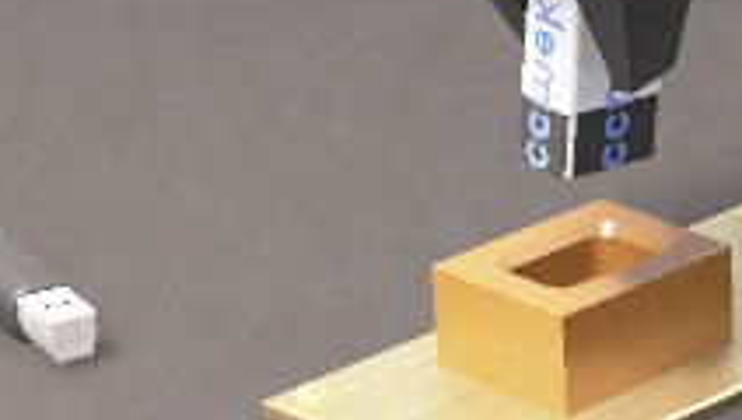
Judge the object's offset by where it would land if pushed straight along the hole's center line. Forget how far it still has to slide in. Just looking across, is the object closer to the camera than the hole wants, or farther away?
closer
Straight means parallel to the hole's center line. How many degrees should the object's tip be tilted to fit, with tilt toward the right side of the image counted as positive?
6.0°
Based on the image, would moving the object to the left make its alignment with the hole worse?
No
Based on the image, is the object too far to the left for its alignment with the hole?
No
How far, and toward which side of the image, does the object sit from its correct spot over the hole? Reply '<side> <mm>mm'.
right 1.1mm
